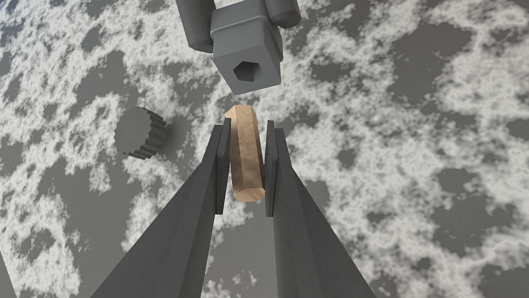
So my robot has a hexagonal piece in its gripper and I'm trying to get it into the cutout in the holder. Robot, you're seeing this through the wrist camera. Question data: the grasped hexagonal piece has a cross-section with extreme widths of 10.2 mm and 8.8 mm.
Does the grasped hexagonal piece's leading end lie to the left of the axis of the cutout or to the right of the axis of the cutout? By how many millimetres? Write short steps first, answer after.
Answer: Tip at [240, 113], cutout at [248, 71]
Gap along the axis ≈ 19.8 mm
Pushed straight in, it lands at [241, 69]
Its miss has a component of 6.9 px to the left
Scale that way ≈ 2.8 px/mm
Offset = 6.9 / 2.8 = 2.5 mm
=> 2.5 mm left
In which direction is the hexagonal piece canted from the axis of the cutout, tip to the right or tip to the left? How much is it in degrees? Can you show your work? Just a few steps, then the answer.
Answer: Tip at [240, 113]
20 mm back along its center line: [247, 167]
If it were straight, that would be at [240, 167]
The difference has a component of 7.3 px to the right
At about 3.37 px/mm, that's 7.3 / 3.37 = 2.2 mm
Its tail end leans asin(2.2 / 20) = 6° that way, so its tip points to the left
=> 6 degrees left
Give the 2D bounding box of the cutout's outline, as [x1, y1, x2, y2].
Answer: [233, 61, 263, 81]
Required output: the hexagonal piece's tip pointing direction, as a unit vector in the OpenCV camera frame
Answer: [-0.13, -0.84, 0.52]
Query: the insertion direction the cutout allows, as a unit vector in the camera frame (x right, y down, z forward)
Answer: [-0.03, -0.85, 0.52]
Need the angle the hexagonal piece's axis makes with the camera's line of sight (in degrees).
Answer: 53
